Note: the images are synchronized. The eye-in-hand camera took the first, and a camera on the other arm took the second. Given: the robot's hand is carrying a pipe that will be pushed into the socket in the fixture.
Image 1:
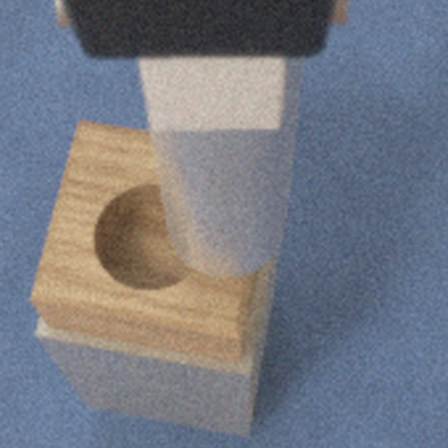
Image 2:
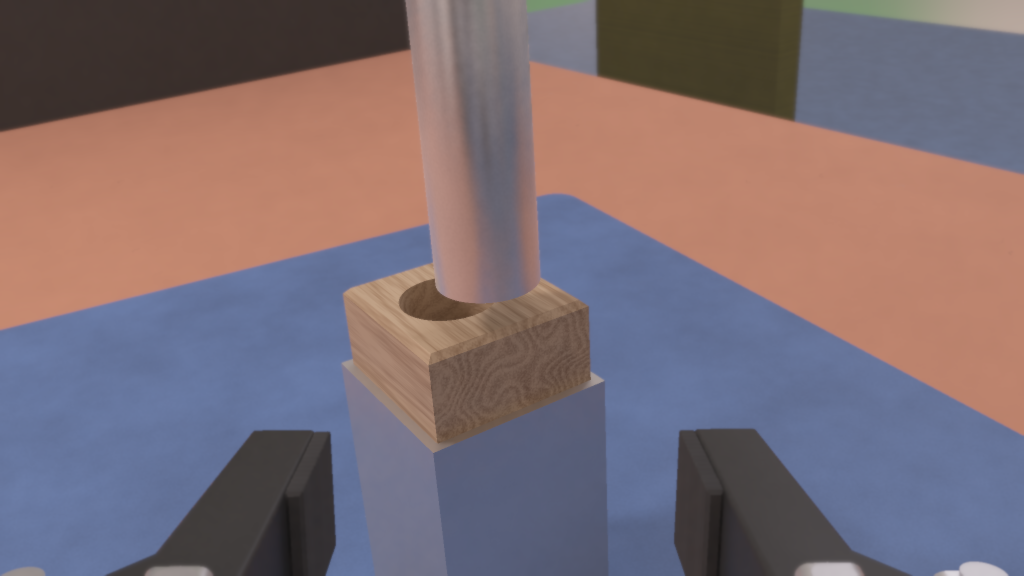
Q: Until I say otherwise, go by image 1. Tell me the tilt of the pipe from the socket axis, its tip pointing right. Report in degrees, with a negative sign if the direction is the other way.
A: 0.0
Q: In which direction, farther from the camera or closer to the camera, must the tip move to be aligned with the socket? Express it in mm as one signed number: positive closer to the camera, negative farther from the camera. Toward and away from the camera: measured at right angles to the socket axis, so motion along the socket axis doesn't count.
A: -3.4
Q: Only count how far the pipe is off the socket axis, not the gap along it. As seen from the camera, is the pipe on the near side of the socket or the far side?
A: near
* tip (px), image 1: (226, 221)
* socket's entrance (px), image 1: (149, 236)
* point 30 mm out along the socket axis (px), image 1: (137, 181)
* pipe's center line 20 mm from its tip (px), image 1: (225, 183)
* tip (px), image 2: (488, 279)
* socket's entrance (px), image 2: (448, 297)
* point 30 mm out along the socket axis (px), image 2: (437, 189)
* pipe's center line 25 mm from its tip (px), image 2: (480, 182)
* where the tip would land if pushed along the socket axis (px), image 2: (491, 319)
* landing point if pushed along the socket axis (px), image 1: (227, 239)
